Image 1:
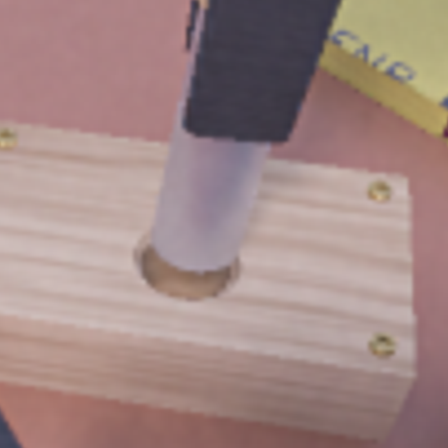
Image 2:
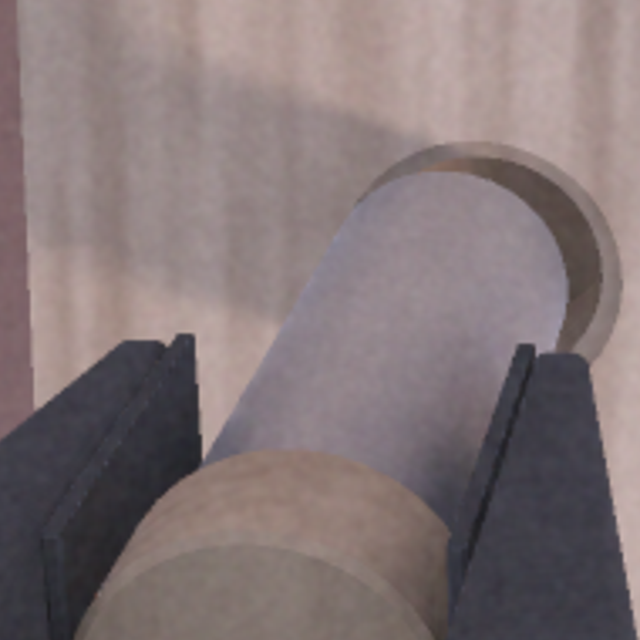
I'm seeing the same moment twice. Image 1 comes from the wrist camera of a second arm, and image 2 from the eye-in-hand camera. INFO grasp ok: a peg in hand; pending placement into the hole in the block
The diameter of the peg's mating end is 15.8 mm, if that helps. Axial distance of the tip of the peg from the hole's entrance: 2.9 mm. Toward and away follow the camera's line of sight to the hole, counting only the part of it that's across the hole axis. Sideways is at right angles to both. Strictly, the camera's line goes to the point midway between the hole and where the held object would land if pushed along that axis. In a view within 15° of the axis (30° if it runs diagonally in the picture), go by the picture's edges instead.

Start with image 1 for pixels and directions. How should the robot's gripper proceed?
Shift the peg 2 mm closer to the camera. Then slide it straight in.
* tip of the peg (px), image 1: [194, 243]
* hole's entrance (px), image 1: [187, 261]
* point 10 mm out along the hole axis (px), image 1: [197, 220]
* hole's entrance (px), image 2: [480, 278]
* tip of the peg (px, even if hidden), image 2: [450, 280]
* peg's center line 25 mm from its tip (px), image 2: [388, 419]
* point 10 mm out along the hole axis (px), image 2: [459, 328]
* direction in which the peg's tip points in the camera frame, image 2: [0.00, -0.39, 0.92]
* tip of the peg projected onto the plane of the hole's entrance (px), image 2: [456, 267]
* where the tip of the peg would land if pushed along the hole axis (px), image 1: [191, 255]

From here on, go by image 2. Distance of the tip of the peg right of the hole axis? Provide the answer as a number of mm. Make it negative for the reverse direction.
-2

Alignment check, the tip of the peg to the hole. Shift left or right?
right
